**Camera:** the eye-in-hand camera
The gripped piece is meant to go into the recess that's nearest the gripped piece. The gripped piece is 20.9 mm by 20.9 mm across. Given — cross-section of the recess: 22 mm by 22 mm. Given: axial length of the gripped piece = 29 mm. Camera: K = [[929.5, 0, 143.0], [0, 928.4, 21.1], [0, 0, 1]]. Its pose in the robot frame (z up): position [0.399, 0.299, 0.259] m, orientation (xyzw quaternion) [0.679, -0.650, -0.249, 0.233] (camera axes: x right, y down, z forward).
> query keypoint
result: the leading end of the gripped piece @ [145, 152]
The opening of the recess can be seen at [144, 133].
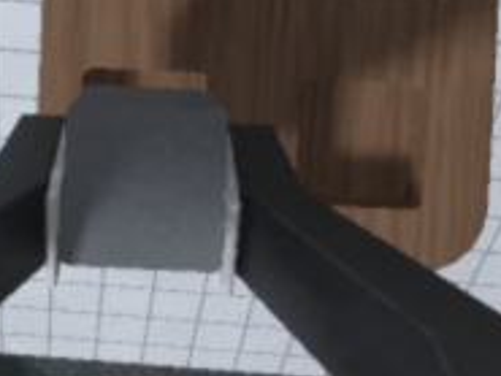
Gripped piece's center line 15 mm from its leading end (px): [144, 169]
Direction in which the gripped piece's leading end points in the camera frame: [0.01, -0.02, 1.00]
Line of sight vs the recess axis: 8.0°
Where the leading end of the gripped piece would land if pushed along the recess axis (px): [146, 141]
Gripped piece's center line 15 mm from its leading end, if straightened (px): [145, 169]
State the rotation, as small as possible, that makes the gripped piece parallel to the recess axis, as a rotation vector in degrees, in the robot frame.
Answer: [0, 0, 0]
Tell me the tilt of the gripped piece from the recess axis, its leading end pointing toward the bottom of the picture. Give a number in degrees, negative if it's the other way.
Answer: 0.0
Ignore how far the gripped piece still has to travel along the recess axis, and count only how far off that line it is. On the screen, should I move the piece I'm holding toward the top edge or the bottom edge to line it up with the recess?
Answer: top
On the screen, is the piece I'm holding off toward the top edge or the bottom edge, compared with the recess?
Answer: bottom
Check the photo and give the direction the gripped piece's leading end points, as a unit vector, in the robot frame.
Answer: [-0.63, 0.00, -0.78]
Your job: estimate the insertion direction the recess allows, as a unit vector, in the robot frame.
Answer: [-0.63, 0.00, -0.78]
